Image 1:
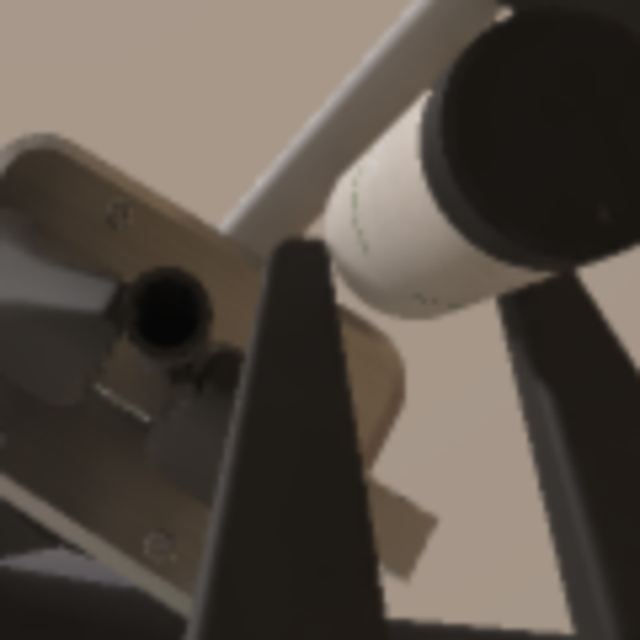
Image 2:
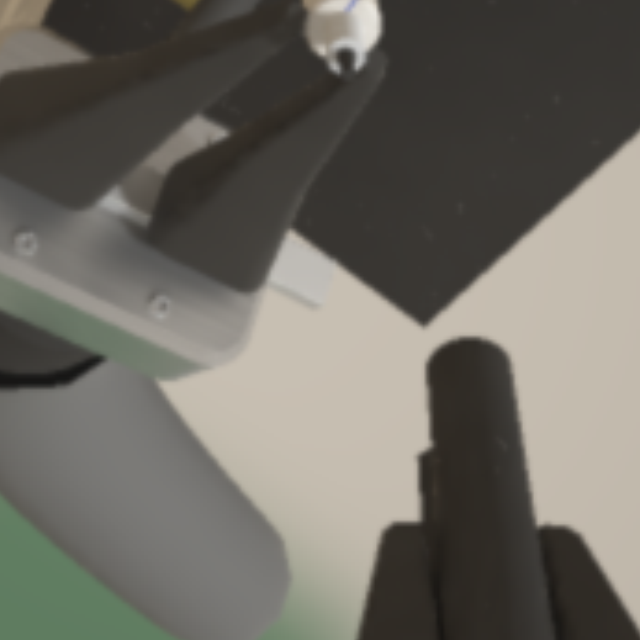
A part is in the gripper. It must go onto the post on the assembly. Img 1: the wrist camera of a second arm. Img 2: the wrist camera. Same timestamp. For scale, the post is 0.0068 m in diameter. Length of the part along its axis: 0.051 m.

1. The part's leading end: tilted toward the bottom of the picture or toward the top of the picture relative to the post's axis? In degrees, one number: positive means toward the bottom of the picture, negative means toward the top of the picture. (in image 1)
0
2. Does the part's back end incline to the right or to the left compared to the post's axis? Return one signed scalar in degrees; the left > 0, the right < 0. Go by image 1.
-4
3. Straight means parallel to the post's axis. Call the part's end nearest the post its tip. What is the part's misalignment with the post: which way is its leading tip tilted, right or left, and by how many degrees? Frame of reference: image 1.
Left, 4 degrees
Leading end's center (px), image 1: [166, 313]
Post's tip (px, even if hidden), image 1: [373, 256]
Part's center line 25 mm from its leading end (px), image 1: [170, 330]
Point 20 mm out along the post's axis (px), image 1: [335, 280]
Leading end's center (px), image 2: [468, 367]
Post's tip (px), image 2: [348, 75]
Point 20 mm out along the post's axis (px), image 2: [357, 147]
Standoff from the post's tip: 57.0 mm
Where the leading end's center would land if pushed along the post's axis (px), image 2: [416, 113]
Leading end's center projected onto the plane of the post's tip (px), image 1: [209, 255]
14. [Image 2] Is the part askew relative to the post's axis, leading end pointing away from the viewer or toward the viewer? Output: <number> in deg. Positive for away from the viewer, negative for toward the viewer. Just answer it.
3
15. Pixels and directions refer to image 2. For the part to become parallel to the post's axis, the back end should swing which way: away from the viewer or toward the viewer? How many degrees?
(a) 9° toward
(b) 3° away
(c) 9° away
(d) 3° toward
b
